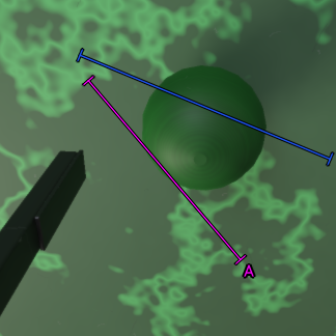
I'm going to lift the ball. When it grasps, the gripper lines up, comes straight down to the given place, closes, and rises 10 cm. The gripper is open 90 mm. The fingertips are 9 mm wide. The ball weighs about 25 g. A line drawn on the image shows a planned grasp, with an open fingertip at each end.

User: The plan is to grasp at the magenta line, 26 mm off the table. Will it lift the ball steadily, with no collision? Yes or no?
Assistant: No
